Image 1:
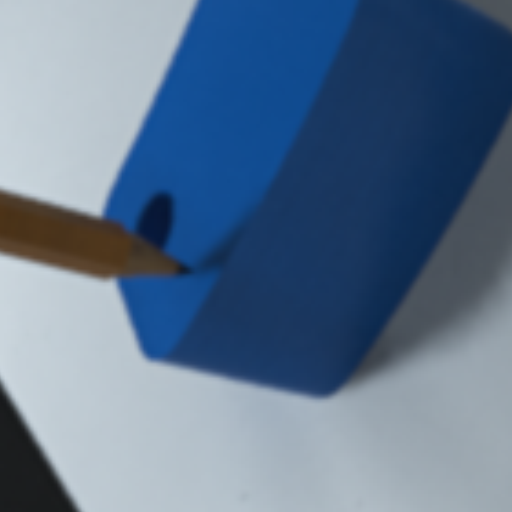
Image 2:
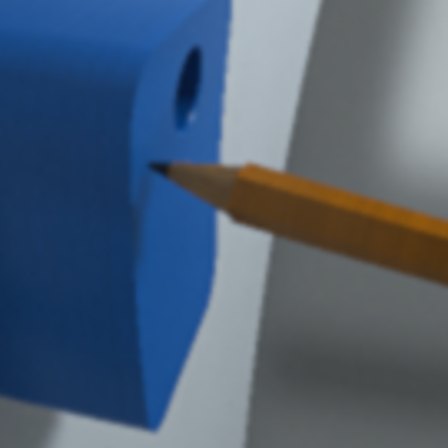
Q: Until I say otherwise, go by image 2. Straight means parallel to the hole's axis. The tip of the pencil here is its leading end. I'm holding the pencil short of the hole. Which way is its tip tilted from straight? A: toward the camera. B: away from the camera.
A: B
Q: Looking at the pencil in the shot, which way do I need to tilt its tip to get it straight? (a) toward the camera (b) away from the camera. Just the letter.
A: a
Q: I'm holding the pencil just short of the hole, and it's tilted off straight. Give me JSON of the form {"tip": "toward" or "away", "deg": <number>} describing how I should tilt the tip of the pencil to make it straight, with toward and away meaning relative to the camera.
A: {"tip": "toward", "deg": 5}
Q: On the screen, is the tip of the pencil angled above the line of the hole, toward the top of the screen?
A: Yes
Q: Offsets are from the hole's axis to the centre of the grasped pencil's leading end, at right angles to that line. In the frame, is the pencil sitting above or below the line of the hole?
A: Below
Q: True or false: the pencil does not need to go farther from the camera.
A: False
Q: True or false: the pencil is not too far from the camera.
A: True
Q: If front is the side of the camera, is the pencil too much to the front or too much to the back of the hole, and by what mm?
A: Too much to the front, 15.9 mm.
